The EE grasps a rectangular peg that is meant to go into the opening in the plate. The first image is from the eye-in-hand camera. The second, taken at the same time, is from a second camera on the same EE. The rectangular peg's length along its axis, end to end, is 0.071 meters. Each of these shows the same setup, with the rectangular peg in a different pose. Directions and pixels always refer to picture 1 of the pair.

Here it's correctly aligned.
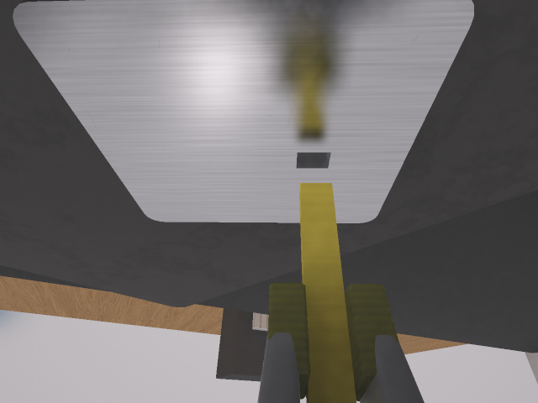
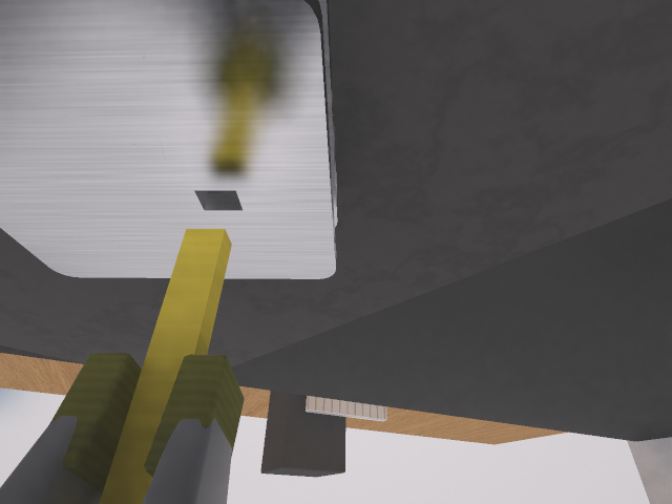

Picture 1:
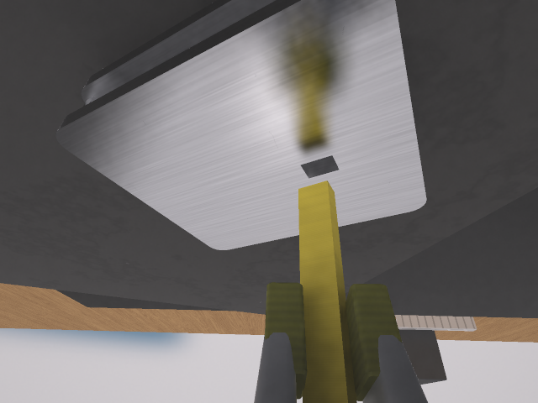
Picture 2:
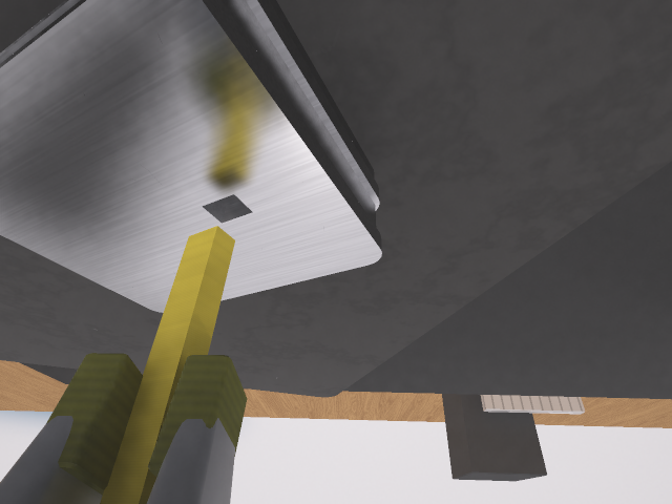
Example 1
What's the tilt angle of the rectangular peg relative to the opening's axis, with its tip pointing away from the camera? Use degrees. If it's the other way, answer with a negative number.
1
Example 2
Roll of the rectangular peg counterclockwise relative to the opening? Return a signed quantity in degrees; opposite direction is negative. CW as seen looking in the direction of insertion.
1
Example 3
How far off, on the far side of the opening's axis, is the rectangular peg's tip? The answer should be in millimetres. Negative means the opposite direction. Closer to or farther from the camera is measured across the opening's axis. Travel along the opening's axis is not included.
-0.7
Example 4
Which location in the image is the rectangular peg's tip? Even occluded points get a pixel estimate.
x=316, y=190
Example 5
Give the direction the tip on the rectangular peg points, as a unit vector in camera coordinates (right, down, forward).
[0.04, -0.81, 0.58]

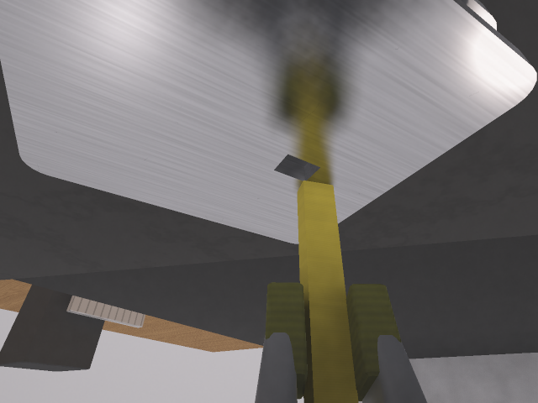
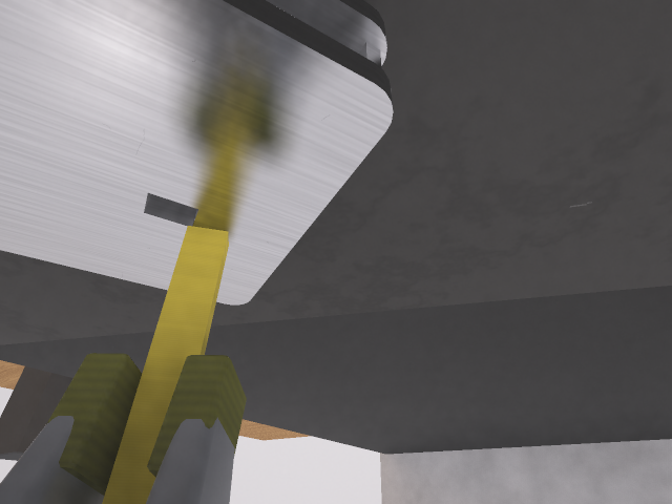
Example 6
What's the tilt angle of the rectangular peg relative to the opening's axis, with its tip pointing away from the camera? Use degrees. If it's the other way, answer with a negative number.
0
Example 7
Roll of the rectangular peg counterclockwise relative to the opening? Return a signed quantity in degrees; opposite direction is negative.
16
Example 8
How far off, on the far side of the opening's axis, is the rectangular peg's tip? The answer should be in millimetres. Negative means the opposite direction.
9.0
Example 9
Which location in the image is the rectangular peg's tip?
x=314, y=188
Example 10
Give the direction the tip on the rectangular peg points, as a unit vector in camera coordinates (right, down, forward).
[0.03, -0.83, 0.56]

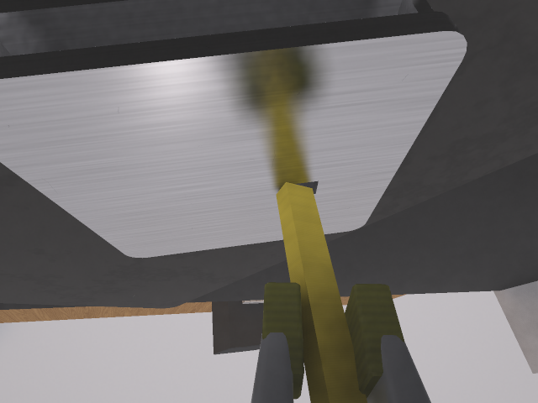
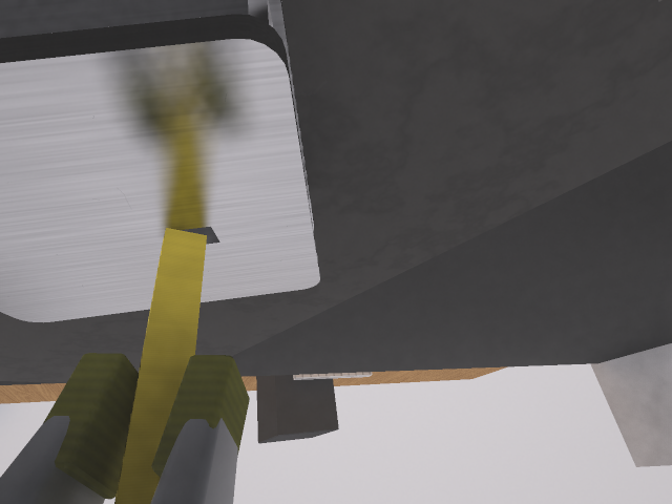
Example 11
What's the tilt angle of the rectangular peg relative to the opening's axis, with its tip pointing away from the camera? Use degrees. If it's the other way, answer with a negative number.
7
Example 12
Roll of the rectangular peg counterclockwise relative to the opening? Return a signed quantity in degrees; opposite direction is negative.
-30
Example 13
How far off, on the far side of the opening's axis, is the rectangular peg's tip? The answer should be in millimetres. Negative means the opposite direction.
-1.0
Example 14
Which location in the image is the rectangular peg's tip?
x=294, y=191
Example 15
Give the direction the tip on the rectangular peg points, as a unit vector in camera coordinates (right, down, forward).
[-0.12, -0.81, 0.58]
